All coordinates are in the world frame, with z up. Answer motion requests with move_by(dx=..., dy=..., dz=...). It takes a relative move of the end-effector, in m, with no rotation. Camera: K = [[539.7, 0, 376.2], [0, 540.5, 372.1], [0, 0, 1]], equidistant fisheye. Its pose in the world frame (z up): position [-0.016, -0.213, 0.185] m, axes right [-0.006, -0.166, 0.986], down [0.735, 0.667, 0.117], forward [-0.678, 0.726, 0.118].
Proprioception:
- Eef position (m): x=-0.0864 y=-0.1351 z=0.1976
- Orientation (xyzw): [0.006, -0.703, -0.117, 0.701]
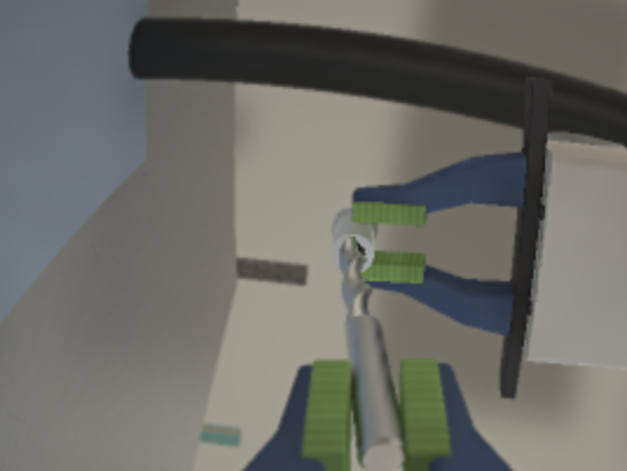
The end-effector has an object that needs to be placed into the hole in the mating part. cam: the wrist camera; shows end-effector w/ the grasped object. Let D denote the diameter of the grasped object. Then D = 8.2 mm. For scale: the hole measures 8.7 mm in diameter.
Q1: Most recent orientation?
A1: [0.006, -0.703, -0.117, 0.701]
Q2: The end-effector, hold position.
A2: move_by(dx=0.0000, dy=0.0000, dz=0.0000)
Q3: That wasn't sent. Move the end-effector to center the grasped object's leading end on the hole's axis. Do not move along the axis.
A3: move_by(dx=0.0015, dy=0.0059, dz=0.0009)
